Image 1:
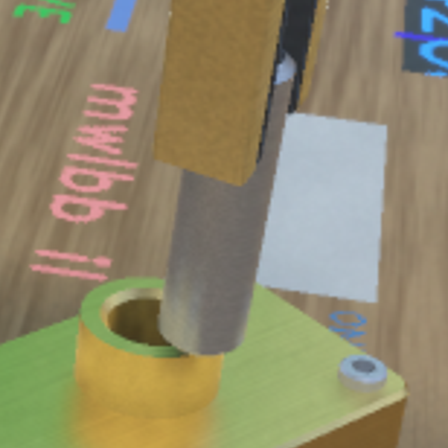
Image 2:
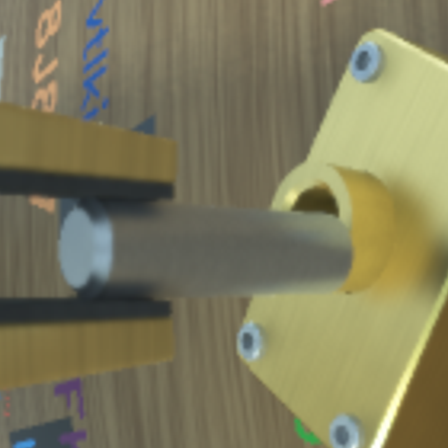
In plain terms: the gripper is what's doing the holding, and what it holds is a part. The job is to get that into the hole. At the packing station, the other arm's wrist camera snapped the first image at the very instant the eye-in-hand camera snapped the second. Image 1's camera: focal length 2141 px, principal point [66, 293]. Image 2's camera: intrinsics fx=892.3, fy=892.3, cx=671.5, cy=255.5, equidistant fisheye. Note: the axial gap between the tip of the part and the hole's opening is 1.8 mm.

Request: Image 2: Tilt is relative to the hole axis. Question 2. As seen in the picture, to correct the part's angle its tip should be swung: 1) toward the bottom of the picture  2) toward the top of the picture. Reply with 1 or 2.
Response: 1
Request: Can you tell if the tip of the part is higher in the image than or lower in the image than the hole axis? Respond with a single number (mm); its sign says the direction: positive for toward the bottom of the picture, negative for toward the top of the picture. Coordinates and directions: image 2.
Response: +3.5
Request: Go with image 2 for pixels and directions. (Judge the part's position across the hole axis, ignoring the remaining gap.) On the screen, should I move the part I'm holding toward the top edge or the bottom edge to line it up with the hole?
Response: top
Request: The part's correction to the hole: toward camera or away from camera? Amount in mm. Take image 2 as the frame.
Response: Away from camera, 7.8 mm.
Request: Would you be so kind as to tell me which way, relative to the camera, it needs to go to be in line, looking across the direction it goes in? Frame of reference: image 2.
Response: Away from the camera
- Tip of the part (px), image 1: [200, 336]
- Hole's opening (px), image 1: [154, 316]
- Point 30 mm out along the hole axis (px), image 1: [180, 103]
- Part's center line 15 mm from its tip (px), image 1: [217, 236]
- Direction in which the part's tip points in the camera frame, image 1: [-0.10, 0.80, 0.59]
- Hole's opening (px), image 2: [307, 225]
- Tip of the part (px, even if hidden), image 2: [331, 253]
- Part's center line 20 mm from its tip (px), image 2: [219, 251]
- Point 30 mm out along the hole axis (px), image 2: [131, 200]
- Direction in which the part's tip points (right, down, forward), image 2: [0.38, 0.01, 0.92]
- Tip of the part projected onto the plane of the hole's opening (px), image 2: [340, 254]
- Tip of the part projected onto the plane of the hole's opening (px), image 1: [198, 348]
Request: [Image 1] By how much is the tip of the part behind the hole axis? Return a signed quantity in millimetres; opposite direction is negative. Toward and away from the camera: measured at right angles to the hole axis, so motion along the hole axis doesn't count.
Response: -6.1
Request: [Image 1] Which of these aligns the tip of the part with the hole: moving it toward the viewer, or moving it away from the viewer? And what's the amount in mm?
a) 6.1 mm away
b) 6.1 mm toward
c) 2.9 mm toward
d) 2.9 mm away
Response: a
